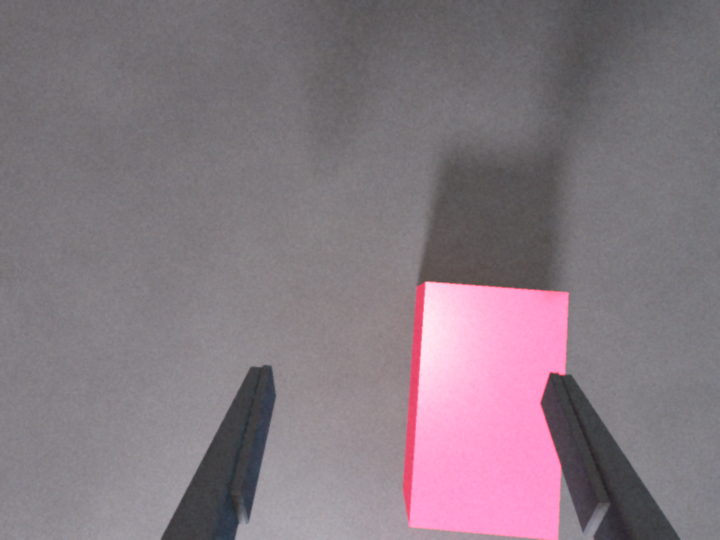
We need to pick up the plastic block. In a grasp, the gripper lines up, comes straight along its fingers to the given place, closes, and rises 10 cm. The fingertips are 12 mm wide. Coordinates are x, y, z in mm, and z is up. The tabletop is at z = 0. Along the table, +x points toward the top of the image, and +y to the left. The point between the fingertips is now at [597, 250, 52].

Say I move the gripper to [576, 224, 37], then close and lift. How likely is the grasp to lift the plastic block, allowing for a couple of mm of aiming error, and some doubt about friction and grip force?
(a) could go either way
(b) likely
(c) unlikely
c

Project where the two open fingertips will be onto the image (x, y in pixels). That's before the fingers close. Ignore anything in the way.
[372, 446] and [619, 453]

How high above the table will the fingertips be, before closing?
37 mm
